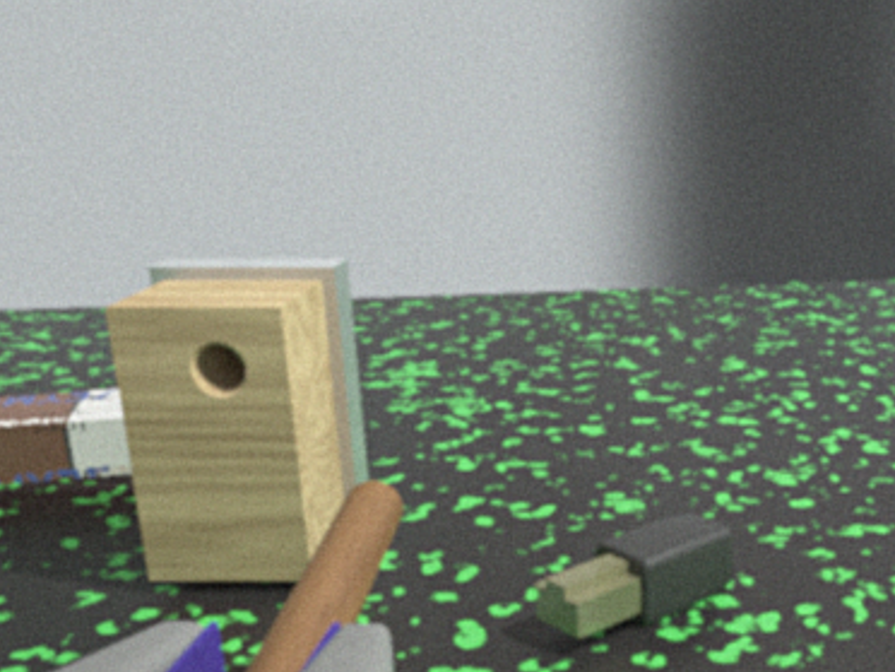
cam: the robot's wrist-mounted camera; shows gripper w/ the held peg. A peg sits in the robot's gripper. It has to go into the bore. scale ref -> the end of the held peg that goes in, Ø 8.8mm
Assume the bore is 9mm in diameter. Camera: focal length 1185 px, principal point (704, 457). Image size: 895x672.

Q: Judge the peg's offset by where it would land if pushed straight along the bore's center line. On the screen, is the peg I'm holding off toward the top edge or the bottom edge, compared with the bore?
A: bottom
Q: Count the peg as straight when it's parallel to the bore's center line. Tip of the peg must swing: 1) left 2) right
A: 2
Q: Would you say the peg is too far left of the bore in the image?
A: No
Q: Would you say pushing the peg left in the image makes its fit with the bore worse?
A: No
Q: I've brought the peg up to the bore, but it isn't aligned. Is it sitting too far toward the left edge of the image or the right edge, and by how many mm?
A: The right edge, 35.7 mm
